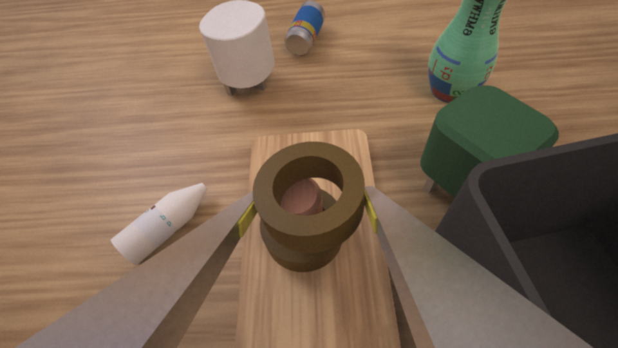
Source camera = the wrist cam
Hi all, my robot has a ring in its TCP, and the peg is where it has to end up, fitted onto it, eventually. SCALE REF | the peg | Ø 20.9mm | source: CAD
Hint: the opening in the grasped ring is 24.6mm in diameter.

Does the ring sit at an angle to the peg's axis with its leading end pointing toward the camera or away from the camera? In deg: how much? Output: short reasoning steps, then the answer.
If it were straight, the ring would be seen about 28° from end-on
It's seen about 31° from end-on
Its back end leans 31 - 28 = 3° away from the camera, so its leading end points toward the camera
So: toward, 3 deg
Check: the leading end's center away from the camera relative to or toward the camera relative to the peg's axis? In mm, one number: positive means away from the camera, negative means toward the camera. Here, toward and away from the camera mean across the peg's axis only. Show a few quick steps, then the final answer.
Leading end at x=312, y=204, peg at x=295, y=194
Gap along the axis ≈ 2.5 mm
Pushed straight on, it lands at x=312, y=207
Its miss has a component of 16.4 px toward the camera
Scale that way ≈ 2.25 px/mm
Offset = 16.4 / 2.25 = 7.3 mm
So: -7.3
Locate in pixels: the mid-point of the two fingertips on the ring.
x=312, y=193
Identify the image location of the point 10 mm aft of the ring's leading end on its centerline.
x=309, y=190
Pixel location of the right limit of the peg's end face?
x=316, y=190
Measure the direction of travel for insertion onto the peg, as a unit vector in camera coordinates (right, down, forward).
[0.08, 0.55, 0.83]
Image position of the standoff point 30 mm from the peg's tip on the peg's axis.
x=284, y=147
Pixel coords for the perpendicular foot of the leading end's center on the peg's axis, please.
x=294, y=191
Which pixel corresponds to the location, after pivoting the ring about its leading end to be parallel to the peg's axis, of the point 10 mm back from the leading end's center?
x=310, y=191
